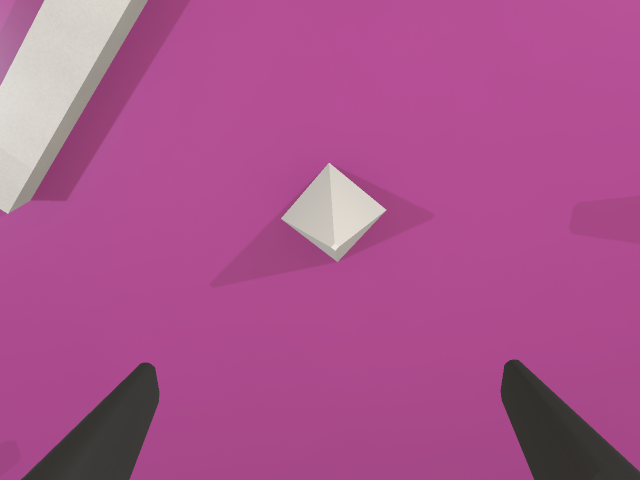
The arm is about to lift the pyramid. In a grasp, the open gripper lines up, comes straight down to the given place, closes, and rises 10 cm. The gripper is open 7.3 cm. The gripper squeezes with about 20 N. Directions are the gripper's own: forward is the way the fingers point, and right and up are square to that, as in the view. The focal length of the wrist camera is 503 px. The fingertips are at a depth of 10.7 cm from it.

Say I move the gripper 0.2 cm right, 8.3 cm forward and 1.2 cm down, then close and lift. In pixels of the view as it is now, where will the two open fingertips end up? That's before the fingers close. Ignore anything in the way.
(236, 261) and (432, 259)

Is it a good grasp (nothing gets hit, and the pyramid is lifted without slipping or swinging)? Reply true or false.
false

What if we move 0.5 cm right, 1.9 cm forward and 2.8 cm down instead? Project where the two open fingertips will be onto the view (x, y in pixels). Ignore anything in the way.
(210, 418) and (483, 417)
